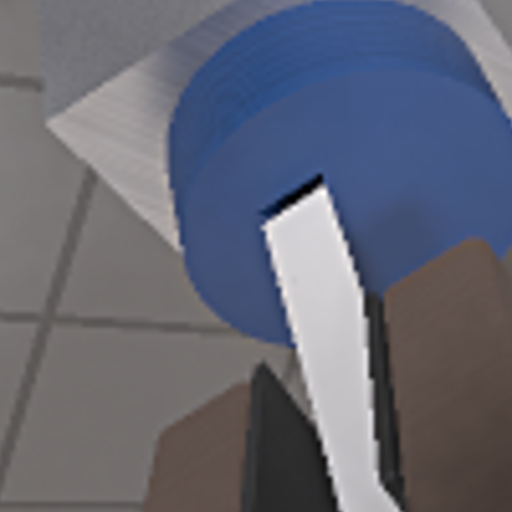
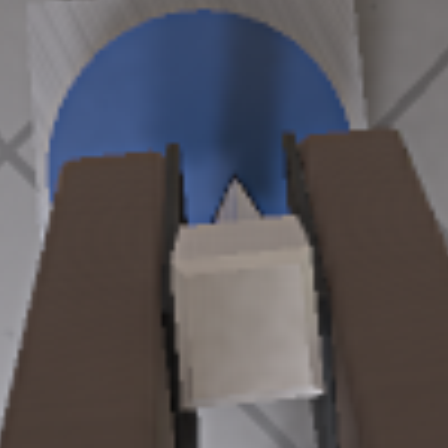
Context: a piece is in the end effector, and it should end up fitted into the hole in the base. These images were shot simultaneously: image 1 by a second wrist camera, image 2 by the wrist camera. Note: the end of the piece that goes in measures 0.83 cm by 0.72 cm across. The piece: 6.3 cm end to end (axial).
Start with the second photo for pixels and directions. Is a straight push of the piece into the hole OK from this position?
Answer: Yes. It's lined up and straight, so guide it straight in.
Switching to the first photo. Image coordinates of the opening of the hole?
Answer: (302, 205)
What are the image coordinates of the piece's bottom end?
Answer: (305, 217)
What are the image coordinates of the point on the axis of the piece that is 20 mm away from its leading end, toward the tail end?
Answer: (345, 346)
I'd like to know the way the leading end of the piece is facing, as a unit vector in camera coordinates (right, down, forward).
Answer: [-0.27, -0.51, 0.82]
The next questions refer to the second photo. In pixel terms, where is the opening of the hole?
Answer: (237, 210)
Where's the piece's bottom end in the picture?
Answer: (237, 214)
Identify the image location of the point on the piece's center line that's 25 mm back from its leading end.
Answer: (240, 246)
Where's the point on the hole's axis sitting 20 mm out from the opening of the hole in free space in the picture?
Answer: (239, 234)
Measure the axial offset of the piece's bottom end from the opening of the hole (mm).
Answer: 2.2
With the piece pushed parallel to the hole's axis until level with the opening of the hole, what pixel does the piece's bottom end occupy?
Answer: (237, 211)
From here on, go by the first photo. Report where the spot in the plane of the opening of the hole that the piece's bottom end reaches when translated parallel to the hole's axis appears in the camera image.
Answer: (301, 205)
